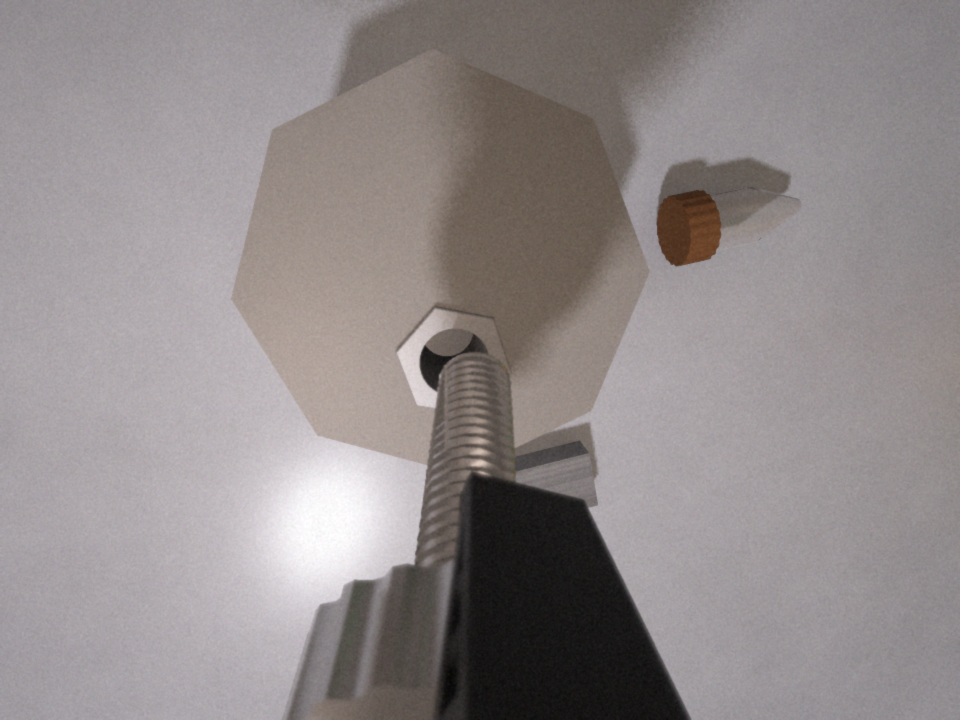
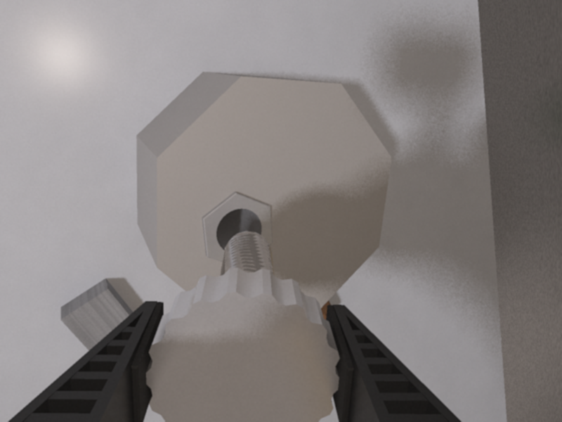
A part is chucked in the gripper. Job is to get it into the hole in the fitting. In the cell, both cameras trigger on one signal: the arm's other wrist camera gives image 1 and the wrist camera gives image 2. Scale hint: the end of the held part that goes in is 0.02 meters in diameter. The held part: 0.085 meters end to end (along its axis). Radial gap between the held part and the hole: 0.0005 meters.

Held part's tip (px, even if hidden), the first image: [475, 380]
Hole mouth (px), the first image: [454, 363]
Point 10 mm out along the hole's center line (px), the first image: [456, 372]
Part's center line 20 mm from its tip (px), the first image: [473, 429]
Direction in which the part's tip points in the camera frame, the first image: [0.02, -0.56, 0.83]
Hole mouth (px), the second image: [239, 231]
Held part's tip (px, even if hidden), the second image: [248, 252]
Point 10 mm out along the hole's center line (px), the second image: [247, 239]
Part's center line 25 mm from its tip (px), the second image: [247, 277]
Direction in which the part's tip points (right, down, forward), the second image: [-0.06, -0.28, 0.96]
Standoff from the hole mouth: 1.2 cm
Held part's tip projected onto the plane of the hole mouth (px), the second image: [238, 242]
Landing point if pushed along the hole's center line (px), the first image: [471, 368]
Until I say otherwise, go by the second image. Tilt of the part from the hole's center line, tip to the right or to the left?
Right
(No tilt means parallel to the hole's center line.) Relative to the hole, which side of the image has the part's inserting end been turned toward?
Right
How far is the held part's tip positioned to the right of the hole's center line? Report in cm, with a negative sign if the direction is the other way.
-0.1
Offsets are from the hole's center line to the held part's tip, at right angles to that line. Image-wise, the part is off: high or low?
Low
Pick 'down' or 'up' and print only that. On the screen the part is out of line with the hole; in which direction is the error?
down
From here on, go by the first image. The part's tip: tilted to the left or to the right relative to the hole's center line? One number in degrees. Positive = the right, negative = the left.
11.6
